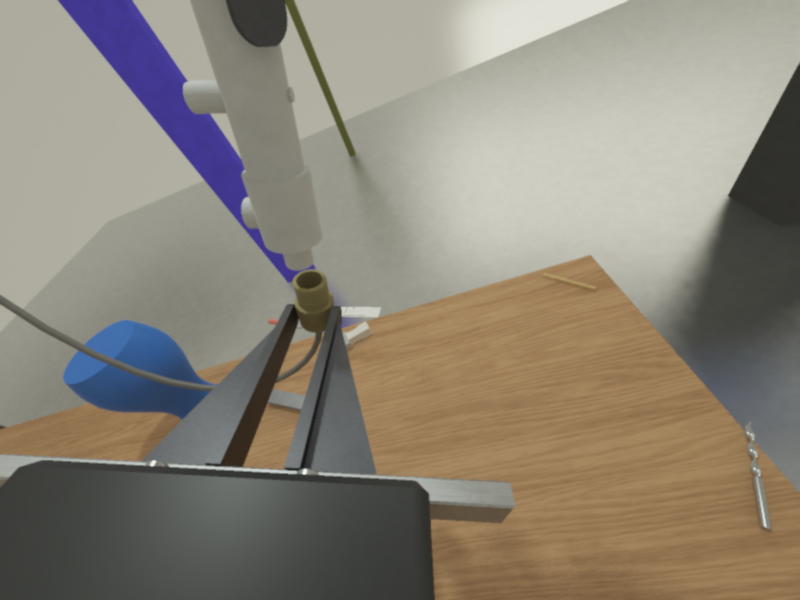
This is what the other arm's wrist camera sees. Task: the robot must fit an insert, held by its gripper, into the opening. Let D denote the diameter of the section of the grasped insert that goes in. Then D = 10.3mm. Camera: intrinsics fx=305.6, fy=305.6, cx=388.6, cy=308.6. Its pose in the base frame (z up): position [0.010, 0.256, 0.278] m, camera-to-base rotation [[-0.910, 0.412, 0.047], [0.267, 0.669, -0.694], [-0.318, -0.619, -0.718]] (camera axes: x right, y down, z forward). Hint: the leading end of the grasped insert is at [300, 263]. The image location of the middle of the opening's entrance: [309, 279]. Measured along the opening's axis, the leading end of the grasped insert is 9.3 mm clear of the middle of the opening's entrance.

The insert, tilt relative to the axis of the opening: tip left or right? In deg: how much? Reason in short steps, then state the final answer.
Tip at [300, 263]
50 mm back along its center line: [259, 105]
If it were straight, that would be at [261, 109]
The difference has a component of 1.7 px left
At about 4.01 px/mm, that's 1.7 / 4.01 = 0.4 mm
Its rear end leans asin(0.4 / 50) = 0° that way
=> 0°
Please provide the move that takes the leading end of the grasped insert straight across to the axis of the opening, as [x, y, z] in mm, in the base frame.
[-1.8, -0.4, -0.6]
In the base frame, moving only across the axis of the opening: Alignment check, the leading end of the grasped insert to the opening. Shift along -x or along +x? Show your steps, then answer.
Move right ≈ 1.9 mm, along [-0.94, -0.06, -0.33]
Move to the far side ≈ 0.3 mm, along [0.04, -1.00, 0.08]
x: 1.9 × -0.94 + 0.3 × 0.04 = -1.8 mm
=> -x
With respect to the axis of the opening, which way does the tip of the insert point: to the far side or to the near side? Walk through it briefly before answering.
If it were straight, the insert would be seen about 52° from end-on
It's seen about 58° from end-on
Its rear end leans 58 - 52 = 6° to the far side, so its tip points to the near side
=> Near side
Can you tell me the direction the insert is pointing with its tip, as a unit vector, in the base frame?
[0.32, 0.02, -0.95]
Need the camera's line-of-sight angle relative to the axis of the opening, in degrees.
49
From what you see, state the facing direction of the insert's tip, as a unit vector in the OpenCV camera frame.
[0.02, 0.73, 0.68]
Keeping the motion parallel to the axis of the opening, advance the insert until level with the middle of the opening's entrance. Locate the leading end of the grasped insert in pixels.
[304, 281]
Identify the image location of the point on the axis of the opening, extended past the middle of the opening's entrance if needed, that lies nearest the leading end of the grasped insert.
[305, 261]
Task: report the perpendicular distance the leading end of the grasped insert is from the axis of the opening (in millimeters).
2.0
